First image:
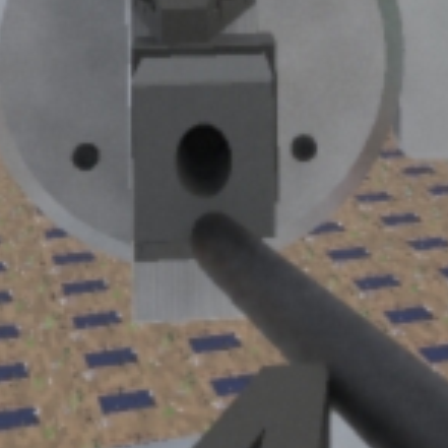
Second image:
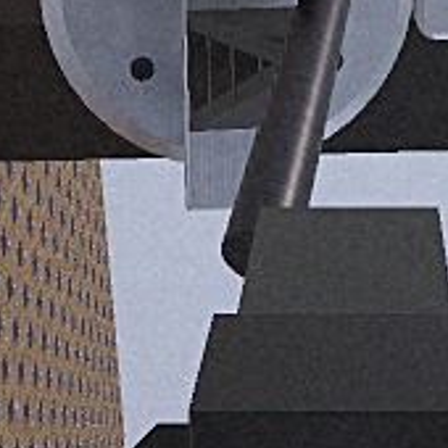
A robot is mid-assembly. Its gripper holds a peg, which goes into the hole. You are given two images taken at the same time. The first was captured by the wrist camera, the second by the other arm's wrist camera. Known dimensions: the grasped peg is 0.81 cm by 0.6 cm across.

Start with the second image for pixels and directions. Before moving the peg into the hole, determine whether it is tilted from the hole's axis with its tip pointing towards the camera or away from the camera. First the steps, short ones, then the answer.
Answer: Tip at (258,259)
50 mm back along its center line: (312,48)
If it were straight, that would be at (289,106)
The difference has a component of 62.2 px towards the camera
At about 6.76 px/mm, that's 62.2 / 6.76 = 9.2 mm
Its rear end leans asin(9.2 / 50) = 11° that way, so its tip points away from the camera
Final answer: away
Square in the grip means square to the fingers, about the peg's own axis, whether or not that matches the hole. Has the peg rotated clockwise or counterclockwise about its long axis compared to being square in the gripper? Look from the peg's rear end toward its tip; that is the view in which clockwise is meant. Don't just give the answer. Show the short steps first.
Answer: Across its tip, its midline runs from (222,243) to (294,275)
Square in the fingers, that would run from (219,258) to (297,259)
So it's rolled about 28° counterclockwise
Final answer: counterclockwise
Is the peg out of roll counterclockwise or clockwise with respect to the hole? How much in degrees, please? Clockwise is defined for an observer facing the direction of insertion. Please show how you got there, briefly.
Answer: Across its tip, its midline runs from (222,243) to (294,275)
Matched to the hole, that would run from (219,257) to (297,260)
So it's rolled about 26° counterclockwise
Final answer: counterclockwise, 26°
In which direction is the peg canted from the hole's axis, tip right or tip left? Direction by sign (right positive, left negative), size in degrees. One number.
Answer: -3
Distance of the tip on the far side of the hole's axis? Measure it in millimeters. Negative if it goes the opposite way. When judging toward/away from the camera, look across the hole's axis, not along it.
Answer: -0.5
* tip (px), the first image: (220,246)
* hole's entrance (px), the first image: (203,161)
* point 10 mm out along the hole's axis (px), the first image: (203,179)
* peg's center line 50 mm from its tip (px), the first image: (342,356)
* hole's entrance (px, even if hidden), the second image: (349,276)
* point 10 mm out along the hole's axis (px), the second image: (350,235)
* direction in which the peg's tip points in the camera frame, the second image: [-0.07, 0.39, -0.92]
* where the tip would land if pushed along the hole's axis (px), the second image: (257,262)
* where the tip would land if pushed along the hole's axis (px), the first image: (220,245)
